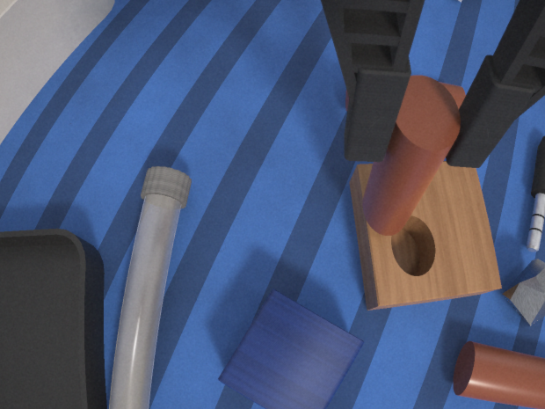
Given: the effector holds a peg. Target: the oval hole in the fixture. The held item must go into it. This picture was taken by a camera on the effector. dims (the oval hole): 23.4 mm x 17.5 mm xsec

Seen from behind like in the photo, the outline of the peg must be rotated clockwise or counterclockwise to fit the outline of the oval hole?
counterclockwise
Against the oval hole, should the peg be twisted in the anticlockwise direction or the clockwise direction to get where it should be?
anticlockwise
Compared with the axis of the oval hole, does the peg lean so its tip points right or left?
right
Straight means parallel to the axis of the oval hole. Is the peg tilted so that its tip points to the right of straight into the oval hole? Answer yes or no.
yes
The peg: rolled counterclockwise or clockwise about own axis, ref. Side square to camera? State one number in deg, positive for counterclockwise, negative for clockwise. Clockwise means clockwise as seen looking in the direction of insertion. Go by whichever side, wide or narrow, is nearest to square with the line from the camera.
24
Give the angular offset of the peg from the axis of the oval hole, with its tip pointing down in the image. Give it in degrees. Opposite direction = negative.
5
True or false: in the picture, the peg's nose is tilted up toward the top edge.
False
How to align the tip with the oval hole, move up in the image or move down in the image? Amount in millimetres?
down, 12.0 mm
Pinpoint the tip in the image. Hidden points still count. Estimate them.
[385, 205]
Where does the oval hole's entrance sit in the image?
[413, 245]
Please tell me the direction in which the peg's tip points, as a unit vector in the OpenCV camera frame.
[-0.02, 0.35, 0.94]
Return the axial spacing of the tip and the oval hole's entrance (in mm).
9.0 mm
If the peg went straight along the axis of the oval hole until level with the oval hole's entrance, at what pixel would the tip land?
[379, 213]
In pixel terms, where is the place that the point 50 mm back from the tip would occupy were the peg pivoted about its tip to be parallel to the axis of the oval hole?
[437, 137]
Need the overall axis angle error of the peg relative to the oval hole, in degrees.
6°
